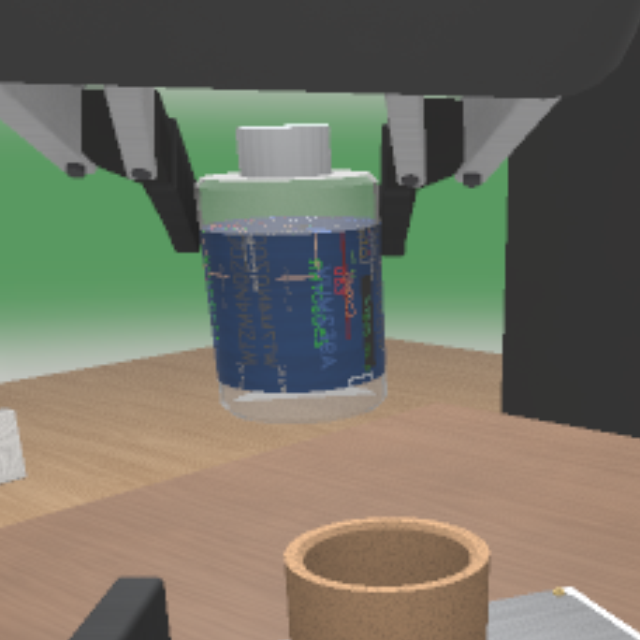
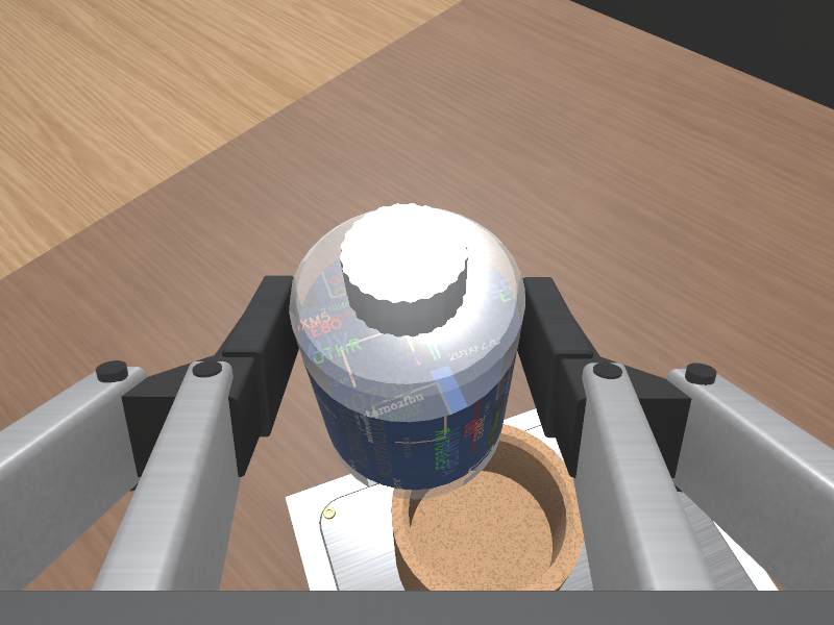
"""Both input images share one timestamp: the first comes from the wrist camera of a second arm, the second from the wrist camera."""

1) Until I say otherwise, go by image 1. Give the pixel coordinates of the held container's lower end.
(305,402)
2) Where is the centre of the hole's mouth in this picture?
(387,551)
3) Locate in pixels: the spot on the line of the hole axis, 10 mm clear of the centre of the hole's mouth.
(386,521)
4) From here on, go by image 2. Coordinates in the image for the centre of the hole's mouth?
(487,508)
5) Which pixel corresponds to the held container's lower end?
(415,416)
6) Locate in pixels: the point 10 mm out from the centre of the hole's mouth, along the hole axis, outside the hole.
(490,497)
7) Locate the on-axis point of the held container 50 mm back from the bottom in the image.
(408,322)
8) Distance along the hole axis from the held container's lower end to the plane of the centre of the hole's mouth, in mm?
45.0 mm
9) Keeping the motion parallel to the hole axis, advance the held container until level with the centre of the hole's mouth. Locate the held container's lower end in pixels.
(416,476)
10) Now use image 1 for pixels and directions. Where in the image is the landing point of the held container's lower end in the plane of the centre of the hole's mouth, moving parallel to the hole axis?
(312,540)
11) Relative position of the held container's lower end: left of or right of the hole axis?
Left
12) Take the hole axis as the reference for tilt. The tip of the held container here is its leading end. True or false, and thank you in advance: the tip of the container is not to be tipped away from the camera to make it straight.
True
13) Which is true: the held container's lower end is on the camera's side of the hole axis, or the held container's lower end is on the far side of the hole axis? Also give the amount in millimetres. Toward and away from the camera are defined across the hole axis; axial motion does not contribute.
Far side, 11.9 mm
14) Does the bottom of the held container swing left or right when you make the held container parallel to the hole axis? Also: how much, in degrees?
Left, 1°
